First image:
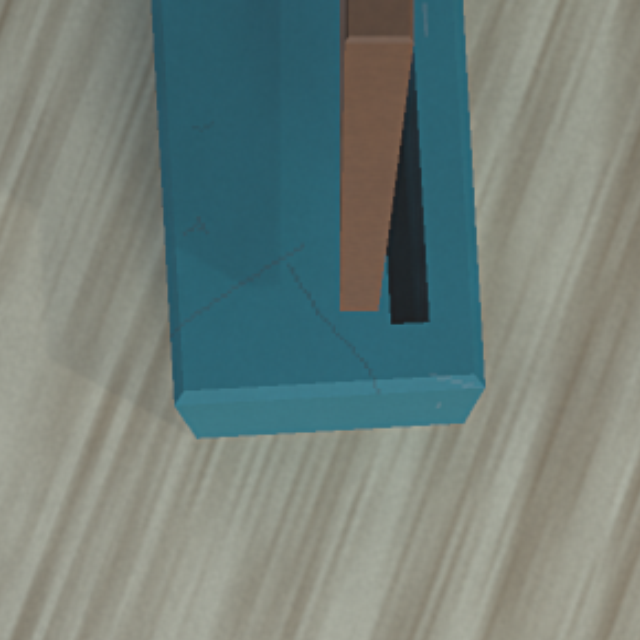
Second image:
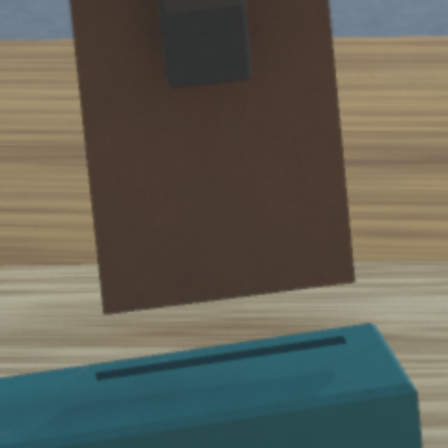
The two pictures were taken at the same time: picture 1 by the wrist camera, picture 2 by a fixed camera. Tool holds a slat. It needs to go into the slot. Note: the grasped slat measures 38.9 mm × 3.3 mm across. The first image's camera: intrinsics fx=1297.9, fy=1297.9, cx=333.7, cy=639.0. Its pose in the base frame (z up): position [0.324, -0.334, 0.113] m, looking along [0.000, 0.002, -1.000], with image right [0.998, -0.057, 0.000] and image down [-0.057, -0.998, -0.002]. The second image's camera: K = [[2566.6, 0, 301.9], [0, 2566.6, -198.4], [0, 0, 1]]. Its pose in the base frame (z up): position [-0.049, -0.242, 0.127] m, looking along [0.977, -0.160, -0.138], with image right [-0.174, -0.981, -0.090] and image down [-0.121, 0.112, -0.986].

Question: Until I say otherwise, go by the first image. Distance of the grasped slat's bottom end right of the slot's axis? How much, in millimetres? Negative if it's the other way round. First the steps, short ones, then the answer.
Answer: Bottom at [359, 91], slot at [398, 120]
Gap along the axis ≈ 11.1 mm
Pushed straight in, it lands at [356, 140]
Its miss has a component of 39.9 px left
Scale that way ≈ 10.34 px/mm
Offset = 39.9 / 10.34 = 3.9 mm
Final answer: -3.9
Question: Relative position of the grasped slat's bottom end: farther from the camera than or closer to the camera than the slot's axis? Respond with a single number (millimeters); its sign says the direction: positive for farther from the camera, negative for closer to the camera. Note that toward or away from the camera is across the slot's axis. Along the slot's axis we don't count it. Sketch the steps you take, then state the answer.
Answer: The first image: bottom at [359, 91], slot at [398, 120]
The second image: bottom at [229, 295], slot at [221, 357]
Let g be the gap along the axis, d the offset away from the first image's camera, and s the offset to the right in the first image
s ≈ -3.9 mm
In the first image it looks 2.0 mm out along the axis: 0.38 g + 0.93 d + 0.04 s = 2.0
In the second image it looks 9.1 mm out along the axis: 0.94 g + 0.01 d + 0.34 s = 9.1
Solving: g = 11.1 mm, d = -2.2 mm
Final answer: -2.2
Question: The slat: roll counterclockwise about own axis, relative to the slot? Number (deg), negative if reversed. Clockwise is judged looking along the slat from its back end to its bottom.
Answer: -3
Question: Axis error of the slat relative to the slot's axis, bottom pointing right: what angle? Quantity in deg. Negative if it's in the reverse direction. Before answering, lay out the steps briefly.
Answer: Bottom at [359, 91]
10 mm back along its center line: [361, 38]
If it were straight, that would be at [361, 38]
The difference has a component of 0.0 px left
At about 12.43 px/mm, that's 0.0 / 12.43 = 0.0 mm
Its back end leans asin(0.0 / 10) = 0° that way
Final answer: 0
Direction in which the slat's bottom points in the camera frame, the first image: [0.00, 0.00, 1.00]
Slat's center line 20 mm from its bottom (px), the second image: [216, 170]
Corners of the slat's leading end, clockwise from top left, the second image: [102, 308], [352, 276], [355, 283], [103, 315]
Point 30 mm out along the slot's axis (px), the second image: [203, 171]
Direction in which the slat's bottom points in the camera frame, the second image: [0.09, 0.99, 0.14]
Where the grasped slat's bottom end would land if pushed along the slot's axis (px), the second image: [236, 365]
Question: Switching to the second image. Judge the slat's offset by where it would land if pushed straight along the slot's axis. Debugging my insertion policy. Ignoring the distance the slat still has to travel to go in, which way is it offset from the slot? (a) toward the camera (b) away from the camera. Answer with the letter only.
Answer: a
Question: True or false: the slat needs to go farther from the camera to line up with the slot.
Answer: True
